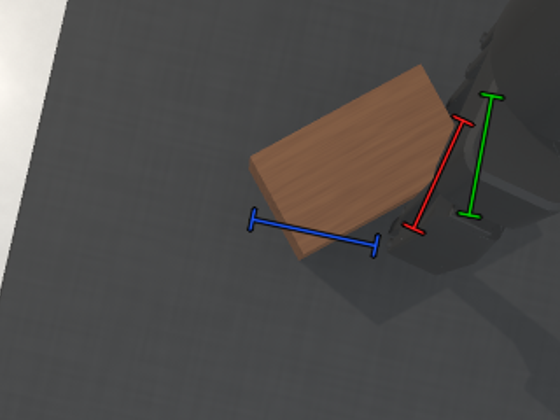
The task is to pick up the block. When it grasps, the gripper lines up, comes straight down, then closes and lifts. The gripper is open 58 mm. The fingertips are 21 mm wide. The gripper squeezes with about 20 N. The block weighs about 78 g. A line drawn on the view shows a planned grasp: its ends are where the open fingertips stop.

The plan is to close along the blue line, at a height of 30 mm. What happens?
The fingers miss it, and close on air.
